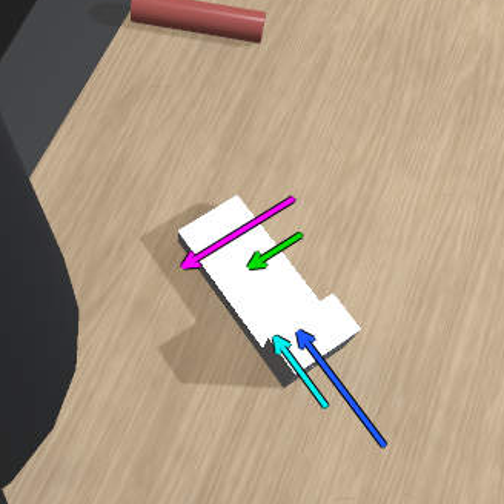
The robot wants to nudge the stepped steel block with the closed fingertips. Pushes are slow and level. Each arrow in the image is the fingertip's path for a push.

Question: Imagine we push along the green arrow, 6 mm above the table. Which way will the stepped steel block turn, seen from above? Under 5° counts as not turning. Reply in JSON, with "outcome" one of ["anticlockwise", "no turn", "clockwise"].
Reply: {"outcome": "anticlockwise"}
